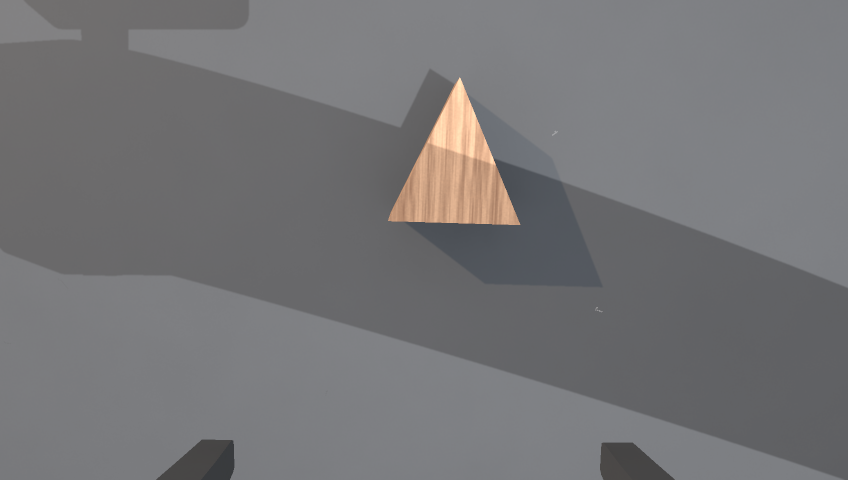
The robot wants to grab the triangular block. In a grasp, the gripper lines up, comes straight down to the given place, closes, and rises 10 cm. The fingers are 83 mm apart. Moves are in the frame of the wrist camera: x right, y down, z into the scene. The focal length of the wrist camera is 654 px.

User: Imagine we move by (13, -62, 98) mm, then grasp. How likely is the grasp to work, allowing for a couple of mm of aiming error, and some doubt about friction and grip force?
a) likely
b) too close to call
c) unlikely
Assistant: a

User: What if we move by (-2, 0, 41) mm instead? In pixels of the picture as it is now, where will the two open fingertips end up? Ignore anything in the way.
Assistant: (267, 407) and (554, 409)

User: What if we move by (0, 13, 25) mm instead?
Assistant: (261, 473) and (575, 475)

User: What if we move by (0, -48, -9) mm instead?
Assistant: (221, 241) and (611, 246)

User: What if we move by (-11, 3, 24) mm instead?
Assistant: (218, 436) and (535, 438)

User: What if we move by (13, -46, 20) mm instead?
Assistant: (308, 249) and (631, 253)
